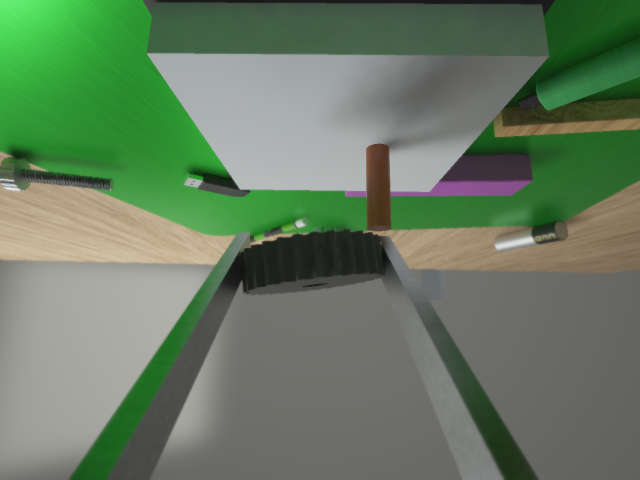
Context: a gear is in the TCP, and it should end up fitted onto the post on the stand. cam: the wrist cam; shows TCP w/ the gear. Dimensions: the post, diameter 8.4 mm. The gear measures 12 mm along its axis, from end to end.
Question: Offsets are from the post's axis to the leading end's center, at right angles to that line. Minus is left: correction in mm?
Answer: 22.8 mm

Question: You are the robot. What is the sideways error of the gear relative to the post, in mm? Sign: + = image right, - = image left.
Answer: -22.8 mm

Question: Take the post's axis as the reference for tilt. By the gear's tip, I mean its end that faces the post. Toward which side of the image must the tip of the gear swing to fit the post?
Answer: Right

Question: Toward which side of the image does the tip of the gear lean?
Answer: Left

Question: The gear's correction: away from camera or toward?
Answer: Away from the camera.

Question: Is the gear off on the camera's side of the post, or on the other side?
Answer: the camera's side
